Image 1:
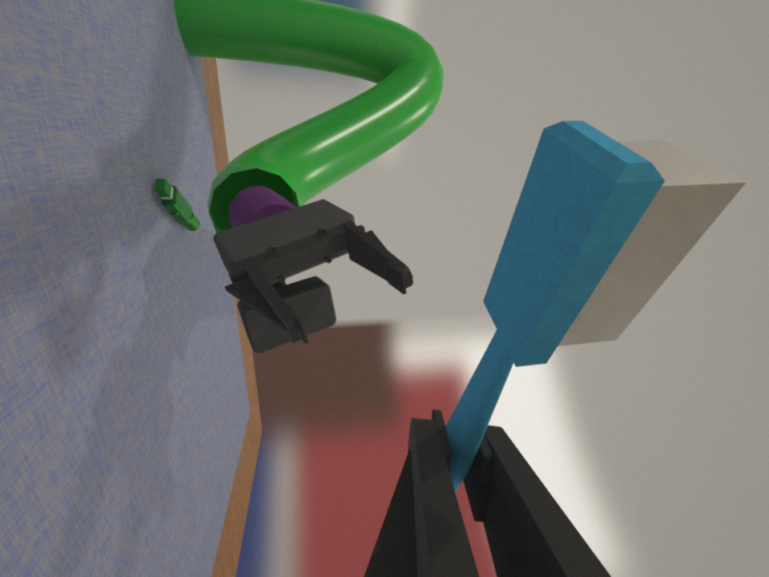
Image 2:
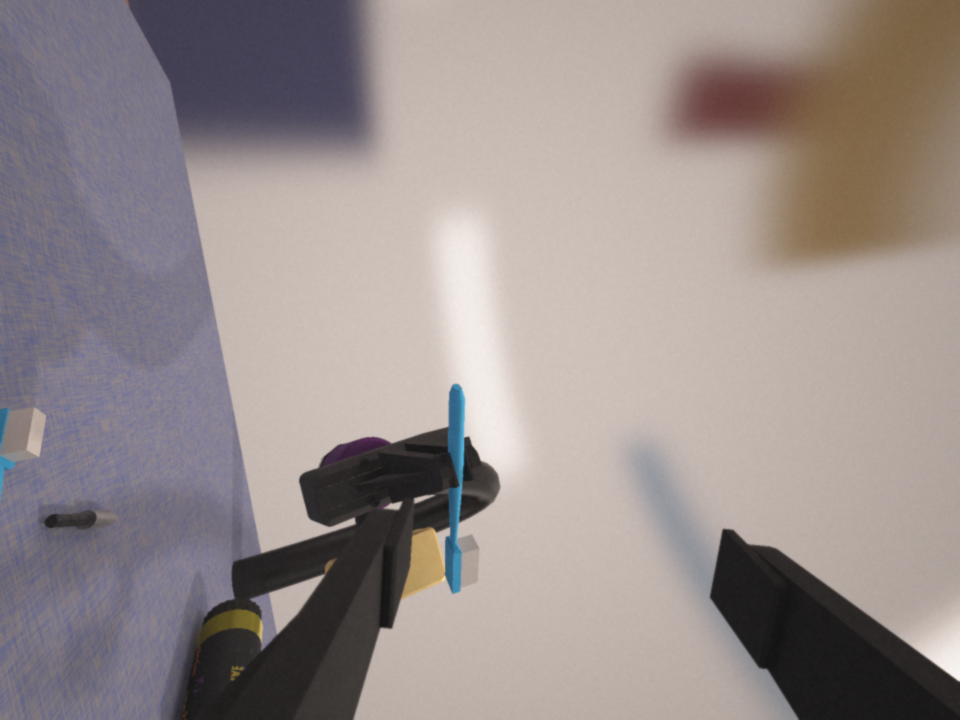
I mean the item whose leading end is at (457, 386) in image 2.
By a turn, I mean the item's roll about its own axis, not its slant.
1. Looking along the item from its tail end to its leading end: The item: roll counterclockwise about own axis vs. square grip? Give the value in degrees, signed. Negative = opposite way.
+13

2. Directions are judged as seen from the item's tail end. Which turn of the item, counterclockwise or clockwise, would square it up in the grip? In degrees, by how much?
clockwise, 13°

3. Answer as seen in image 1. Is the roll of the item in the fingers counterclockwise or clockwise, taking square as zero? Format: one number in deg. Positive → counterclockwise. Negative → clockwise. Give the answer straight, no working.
+13

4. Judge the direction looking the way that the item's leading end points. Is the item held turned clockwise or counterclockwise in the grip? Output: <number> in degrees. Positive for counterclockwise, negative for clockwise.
+13
